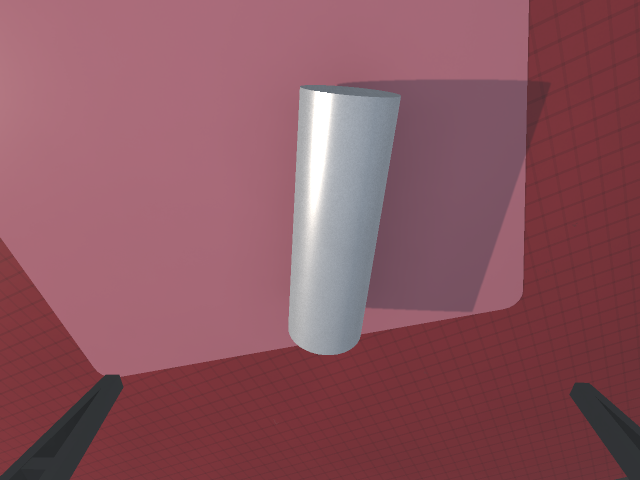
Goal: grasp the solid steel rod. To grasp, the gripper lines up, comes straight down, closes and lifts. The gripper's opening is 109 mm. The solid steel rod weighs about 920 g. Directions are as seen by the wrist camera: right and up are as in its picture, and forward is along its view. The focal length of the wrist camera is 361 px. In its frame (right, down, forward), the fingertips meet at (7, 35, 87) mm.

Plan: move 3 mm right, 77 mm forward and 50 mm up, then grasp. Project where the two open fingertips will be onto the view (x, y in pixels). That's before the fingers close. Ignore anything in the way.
(221, 205) and (460, 210)

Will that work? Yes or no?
Yes
